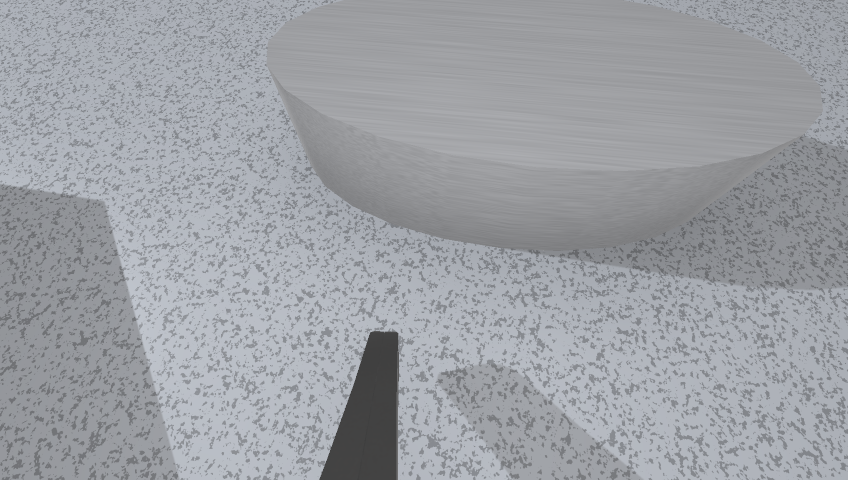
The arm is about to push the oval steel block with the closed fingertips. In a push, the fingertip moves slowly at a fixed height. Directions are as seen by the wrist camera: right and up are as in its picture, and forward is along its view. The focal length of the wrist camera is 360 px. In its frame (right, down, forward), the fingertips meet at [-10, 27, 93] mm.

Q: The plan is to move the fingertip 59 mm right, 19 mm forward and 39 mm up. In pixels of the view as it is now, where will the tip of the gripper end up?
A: [580, 201]

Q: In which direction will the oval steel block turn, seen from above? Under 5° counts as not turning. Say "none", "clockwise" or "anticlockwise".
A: anticlockwise
